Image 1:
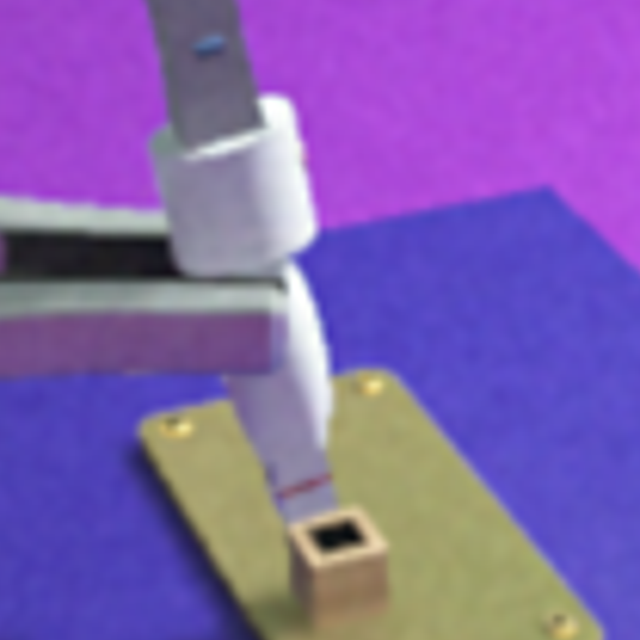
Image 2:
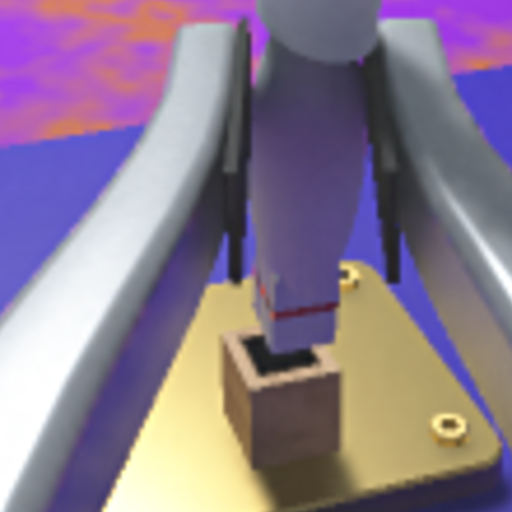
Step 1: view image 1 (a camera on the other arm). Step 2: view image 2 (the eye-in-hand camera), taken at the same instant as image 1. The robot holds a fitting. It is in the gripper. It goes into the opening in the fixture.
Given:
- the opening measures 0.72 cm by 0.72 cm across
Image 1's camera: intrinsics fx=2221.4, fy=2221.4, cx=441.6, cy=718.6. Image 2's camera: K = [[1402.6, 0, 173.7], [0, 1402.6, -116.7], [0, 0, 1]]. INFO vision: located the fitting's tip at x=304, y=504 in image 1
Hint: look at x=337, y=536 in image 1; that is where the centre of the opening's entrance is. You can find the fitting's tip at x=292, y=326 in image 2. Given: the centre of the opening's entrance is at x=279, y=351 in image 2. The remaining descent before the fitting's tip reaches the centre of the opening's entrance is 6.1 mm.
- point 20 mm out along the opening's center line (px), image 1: x=332, y=404
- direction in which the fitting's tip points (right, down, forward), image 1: [0.14, 0.72, 0.68]
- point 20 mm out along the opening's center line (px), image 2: x=277, y=190
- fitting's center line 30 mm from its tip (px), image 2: x=309, y=90
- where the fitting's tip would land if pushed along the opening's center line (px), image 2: x=293, y=375
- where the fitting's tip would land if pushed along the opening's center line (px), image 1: x=305, y=543
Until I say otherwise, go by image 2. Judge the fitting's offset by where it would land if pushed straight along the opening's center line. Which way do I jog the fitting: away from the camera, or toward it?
away
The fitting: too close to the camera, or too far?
Too close
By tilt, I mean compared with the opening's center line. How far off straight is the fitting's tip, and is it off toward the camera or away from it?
8°, away from the camera
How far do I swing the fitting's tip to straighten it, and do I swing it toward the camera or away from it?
8°, toward the camera
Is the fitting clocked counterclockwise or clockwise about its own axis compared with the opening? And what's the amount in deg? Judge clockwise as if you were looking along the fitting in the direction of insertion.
Hard to tell from this view: somewhere between 13 degrees clockwise and 15 degrees counterclockwise. A closer look or another angle would help.
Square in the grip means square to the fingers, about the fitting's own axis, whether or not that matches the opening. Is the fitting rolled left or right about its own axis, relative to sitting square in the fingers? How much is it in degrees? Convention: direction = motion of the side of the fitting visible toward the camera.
Hard to tell from this view: probably between 3 degrees right and 30 degrees right. I'd look again from closer, or from another side.
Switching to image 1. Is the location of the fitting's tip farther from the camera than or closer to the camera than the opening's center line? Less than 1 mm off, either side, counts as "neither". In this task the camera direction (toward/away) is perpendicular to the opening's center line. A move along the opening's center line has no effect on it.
closer
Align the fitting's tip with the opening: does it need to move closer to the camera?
no
